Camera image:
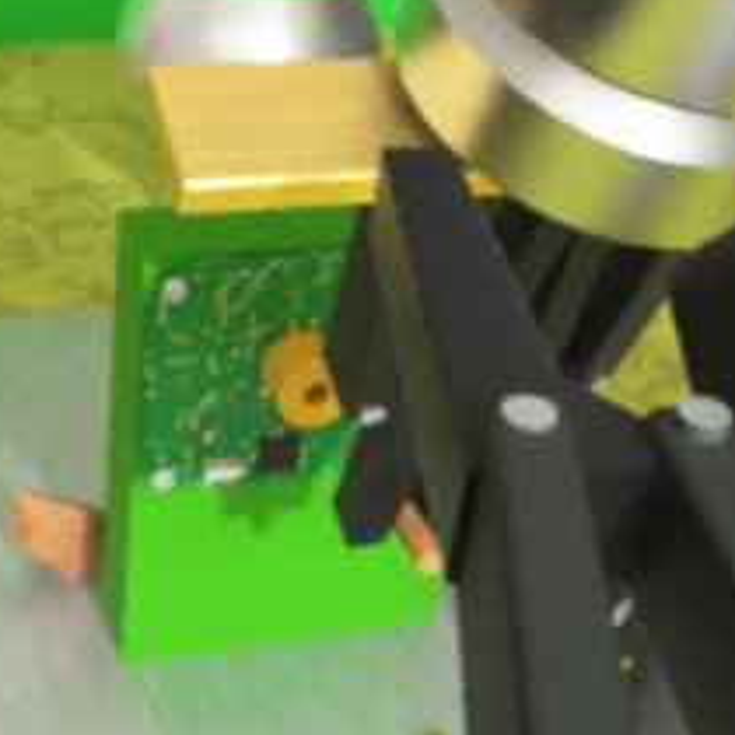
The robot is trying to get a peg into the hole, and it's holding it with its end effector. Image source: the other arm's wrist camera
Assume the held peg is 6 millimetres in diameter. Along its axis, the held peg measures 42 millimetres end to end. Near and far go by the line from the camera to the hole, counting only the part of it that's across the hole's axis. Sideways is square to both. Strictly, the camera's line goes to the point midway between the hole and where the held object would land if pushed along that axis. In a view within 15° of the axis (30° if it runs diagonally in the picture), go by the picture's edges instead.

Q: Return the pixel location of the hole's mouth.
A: (317, 394)
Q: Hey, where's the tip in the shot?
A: (355, 446)
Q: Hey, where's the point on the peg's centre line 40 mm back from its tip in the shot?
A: (427, 554)
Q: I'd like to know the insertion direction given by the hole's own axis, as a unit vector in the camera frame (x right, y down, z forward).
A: [-0.25, -0.36, 0.90]
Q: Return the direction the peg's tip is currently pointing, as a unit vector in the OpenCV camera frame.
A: [-0.26, -0.36, 0.90]
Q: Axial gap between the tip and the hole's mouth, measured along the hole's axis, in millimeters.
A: 24 mm
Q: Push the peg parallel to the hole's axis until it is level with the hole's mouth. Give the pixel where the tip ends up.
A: (318, 390)
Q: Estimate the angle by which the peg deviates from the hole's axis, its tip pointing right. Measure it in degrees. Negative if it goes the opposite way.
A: 0
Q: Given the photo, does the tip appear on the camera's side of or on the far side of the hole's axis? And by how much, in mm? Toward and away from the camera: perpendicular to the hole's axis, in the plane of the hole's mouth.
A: camera's side, 1 mm
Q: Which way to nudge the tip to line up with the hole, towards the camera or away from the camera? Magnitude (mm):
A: away, 1 mm
